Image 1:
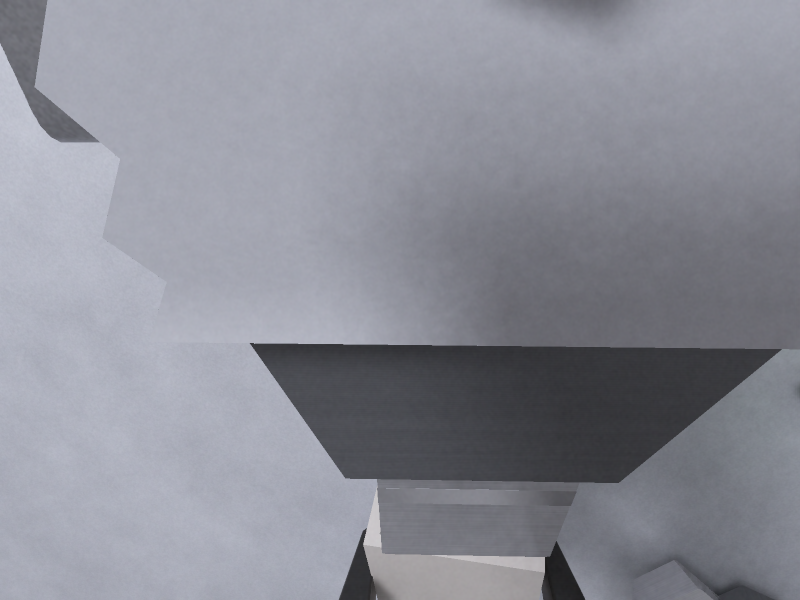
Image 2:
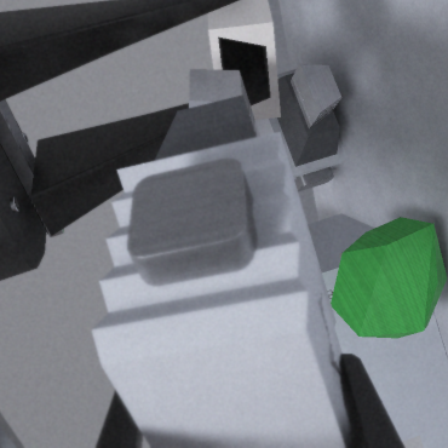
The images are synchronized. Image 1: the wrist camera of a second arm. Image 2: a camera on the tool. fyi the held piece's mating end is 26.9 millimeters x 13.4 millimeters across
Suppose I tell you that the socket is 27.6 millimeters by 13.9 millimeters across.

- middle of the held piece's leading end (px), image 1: (462,517)
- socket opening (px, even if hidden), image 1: (457,508)
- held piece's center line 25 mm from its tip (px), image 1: (474,432)
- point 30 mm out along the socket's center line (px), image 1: (455,412)
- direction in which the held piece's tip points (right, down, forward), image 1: [0.01, 0.74, 0.67]
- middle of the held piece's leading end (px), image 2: (224,98)
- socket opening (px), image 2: (245,74)
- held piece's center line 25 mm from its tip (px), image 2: (228,150)
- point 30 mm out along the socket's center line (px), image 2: (251,126)
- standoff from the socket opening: 10.2 mm
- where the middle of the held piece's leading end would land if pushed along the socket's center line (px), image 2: (224,82)
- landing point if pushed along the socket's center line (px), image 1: (462,545)
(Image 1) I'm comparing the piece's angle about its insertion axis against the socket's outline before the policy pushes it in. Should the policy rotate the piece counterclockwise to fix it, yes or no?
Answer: No.
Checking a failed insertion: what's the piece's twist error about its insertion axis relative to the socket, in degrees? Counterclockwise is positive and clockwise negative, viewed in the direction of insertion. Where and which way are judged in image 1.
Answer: 9°
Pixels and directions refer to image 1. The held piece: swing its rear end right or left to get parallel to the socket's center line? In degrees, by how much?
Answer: 4° left
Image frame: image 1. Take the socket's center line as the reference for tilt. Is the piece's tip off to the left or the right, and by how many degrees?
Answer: The left, 4°
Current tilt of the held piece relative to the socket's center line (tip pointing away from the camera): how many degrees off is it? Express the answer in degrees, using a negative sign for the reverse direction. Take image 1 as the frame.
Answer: 1
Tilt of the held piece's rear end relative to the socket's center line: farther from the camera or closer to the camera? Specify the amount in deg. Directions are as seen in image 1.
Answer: 1° closer
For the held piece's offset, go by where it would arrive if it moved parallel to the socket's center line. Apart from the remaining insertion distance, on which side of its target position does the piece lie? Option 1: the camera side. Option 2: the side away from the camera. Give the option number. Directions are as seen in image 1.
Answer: 1
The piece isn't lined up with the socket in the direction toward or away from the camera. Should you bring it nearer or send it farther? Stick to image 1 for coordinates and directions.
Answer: Farther
